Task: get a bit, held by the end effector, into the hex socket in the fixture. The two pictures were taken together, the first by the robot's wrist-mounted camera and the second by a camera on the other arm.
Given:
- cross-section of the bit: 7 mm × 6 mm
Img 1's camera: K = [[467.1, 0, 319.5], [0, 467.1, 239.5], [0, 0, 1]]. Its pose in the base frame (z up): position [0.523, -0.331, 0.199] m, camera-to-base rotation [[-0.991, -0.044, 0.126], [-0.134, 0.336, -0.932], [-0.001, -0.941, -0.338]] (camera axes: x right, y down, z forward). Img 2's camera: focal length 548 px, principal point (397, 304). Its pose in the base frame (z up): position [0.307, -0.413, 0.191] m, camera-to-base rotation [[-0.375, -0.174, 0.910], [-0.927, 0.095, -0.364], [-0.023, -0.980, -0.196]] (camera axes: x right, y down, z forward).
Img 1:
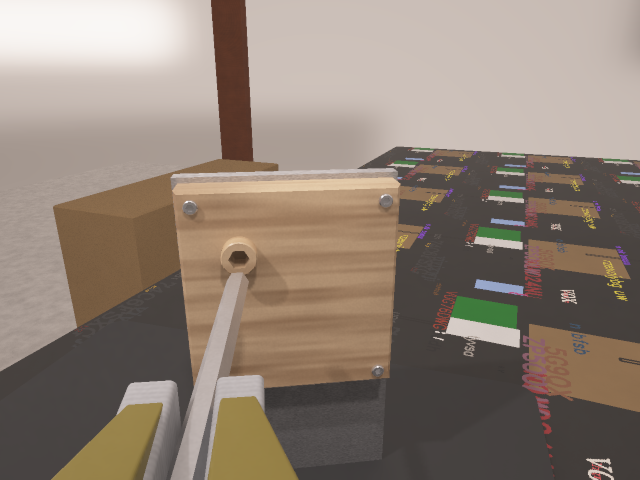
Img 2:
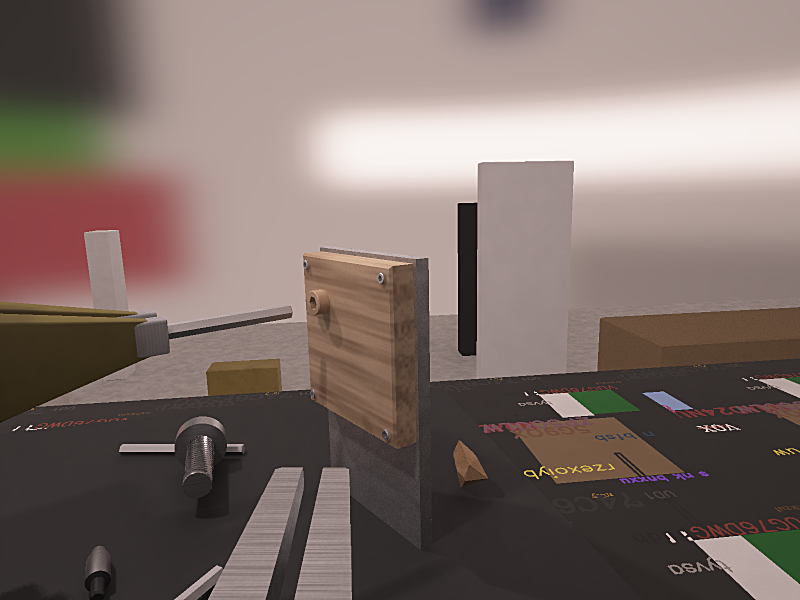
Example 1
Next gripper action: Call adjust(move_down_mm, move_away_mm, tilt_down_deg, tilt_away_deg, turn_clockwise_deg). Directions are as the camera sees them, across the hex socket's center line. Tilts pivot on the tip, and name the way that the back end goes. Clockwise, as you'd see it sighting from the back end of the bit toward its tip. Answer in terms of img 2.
adjust(-2.1, -0.5, -1, -5, -1)
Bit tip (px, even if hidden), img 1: (237, 280)
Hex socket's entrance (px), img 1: (239, 259)
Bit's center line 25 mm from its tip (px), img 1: (227, 322)
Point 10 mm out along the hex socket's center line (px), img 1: (237, 271)
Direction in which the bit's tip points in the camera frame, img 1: [-0.05, -0.37, 0.93]
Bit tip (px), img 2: (290, 311)
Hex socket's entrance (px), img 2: (312, 303)
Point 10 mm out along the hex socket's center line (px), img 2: (294, 306)
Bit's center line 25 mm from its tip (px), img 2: (238, 319)
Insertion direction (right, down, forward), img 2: [0.80, -0.14, 0.59]
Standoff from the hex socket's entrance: 12.3 mm
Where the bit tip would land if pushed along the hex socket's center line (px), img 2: (313, 307)
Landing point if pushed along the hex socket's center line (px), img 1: (239, 265)
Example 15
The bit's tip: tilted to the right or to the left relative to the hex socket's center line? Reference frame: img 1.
Right
